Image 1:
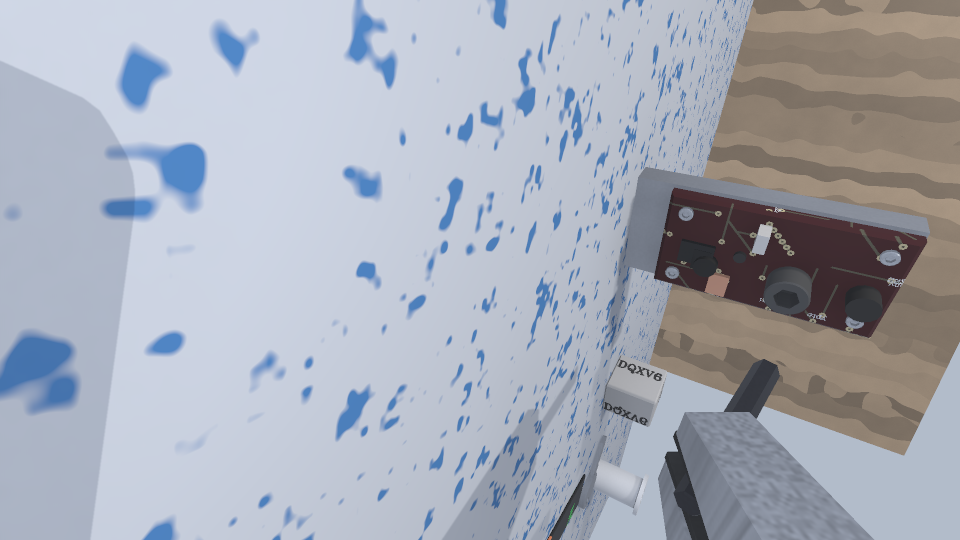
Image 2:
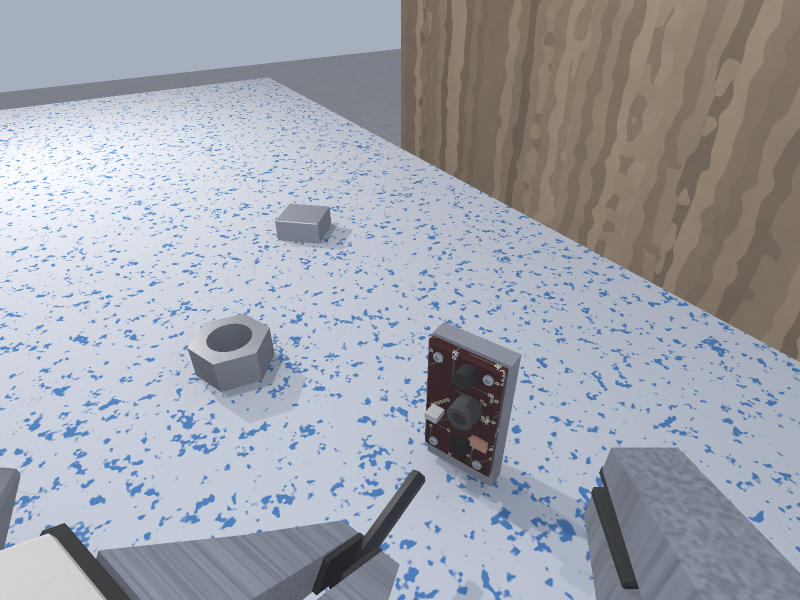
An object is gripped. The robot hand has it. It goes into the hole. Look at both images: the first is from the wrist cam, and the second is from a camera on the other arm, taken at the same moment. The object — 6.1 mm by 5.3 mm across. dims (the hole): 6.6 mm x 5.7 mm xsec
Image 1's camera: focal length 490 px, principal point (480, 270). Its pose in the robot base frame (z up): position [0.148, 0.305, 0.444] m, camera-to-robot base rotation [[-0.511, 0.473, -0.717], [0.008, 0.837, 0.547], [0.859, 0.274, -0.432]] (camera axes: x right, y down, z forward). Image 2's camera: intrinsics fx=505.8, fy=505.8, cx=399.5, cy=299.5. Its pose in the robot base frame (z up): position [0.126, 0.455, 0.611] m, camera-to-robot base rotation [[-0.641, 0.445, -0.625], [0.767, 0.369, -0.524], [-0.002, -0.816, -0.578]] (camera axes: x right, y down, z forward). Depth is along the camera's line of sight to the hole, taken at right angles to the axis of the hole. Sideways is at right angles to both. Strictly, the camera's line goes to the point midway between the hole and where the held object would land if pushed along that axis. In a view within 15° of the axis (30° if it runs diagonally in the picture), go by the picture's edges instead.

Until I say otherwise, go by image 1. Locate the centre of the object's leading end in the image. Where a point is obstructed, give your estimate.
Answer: (767, 368)

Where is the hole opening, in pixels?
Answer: (786, 299)

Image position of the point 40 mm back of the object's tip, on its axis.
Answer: (699, 485)

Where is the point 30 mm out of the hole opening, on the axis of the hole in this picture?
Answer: (775, 371)

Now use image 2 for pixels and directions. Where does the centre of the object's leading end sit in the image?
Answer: (419, 474)

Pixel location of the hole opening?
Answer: (458, 419)

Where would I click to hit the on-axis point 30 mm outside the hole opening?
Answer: (414, 473)

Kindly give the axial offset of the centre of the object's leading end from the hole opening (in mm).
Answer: 29 mm

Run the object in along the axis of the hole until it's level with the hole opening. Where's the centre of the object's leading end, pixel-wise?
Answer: (460, 423)

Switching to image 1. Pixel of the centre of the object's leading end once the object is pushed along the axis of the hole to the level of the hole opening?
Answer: (778, 300)

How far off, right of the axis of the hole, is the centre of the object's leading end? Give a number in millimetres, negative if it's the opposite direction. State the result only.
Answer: -2

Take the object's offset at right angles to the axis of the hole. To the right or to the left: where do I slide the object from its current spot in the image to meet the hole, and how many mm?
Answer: To the right, 2 mm

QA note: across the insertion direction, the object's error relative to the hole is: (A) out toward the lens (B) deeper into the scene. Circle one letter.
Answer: B

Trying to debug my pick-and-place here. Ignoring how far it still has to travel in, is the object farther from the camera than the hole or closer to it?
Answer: Farther

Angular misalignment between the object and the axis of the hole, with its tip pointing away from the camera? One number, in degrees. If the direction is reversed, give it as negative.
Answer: 3

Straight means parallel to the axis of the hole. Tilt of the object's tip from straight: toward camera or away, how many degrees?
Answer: Away, 3°

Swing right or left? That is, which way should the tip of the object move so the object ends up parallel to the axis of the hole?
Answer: left

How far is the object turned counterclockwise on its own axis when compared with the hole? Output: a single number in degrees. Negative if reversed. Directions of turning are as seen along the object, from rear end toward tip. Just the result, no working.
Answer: -2
